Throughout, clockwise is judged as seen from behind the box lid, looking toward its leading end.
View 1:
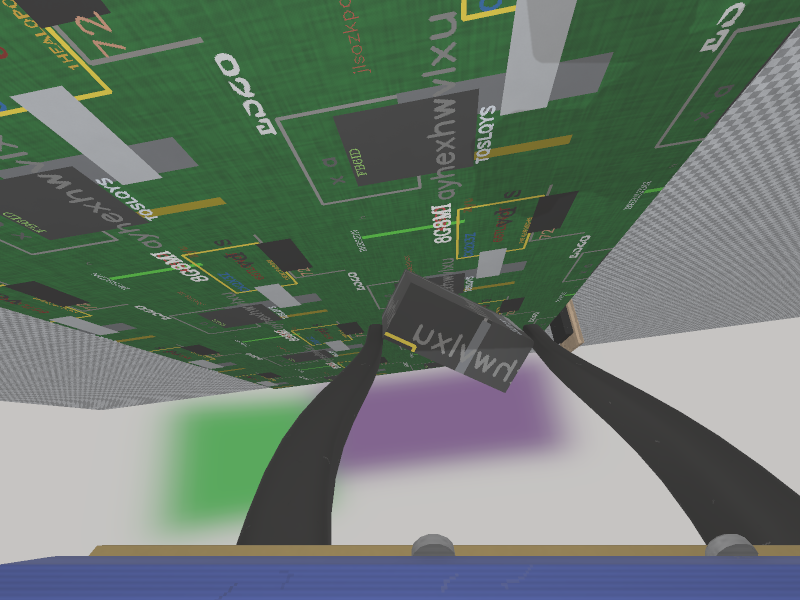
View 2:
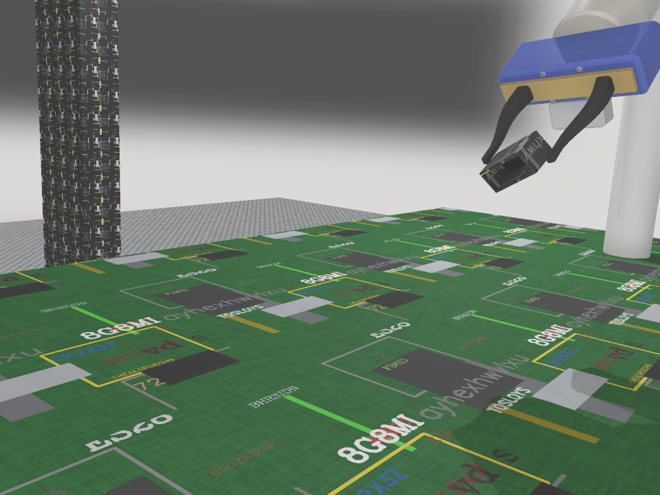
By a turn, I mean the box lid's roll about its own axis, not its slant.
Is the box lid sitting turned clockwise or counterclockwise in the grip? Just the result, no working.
clockwise
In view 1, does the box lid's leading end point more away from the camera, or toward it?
away
